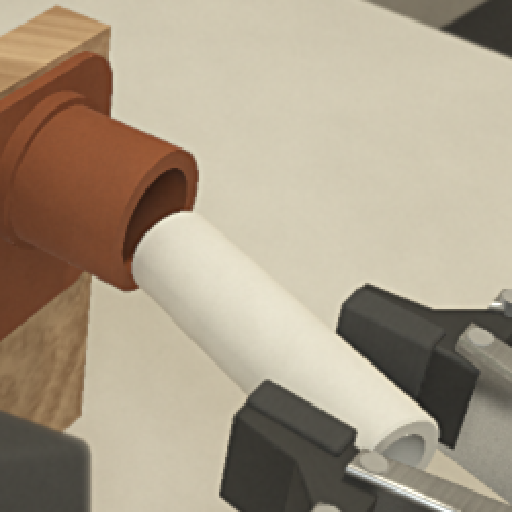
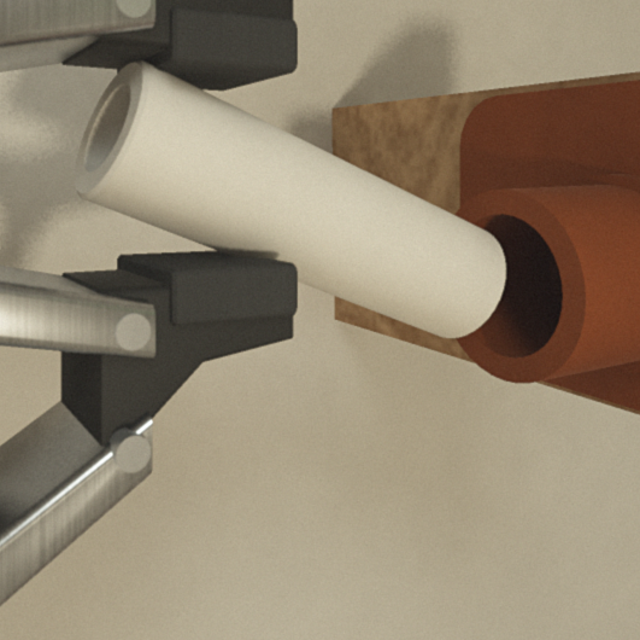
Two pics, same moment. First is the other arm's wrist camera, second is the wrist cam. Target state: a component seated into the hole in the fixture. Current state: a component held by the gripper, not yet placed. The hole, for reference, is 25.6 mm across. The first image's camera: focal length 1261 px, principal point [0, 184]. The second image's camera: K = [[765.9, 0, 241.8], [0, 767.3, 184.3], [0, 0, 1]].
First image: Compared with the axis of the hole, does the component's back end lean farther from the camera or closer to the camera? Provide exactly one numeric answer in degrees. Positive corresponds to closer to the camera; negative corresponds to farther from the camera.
19

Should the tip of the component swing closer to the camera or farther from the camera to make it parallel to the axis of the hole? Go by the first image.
Closer

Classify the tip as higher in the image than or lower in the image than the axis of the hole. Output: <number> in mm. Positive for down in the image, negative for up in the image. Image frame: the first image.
5

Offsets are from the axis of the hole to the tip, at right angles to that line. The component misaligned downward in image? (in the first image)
Yes

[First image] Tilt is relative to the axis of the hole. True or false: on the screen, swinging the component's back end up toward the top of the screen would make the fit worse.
False

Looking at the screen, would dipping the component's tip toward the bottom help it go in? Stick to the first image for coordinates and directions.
Yes

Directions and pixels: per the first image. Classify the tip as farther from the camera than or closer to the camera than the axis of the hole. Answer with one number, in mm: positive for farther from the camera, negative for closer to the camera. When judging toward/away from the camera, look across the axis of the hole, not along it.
4

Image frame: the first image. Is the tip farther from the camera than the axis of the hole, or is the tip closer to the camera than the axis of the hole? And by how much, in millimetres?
Farther, 4 mm
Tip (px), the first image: [172, 252]
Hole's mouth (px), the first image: [155, 221]
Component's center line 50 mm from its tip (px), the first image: [317, 390]
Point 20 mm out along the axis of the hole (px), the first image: [233, 258]
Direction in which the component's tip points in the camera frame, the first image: [-0.46, -0.49, 0.74]
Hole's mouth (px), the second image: [503, 285]
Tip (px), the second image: [458, 281]
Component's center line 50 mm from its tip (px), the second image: [234, 183]
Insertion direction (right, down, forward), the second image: [0.89, -0.03, 0.46]
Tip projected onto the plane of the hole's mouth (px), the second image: [479, 279]
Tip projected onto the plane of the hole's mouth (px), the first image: [152, 242]
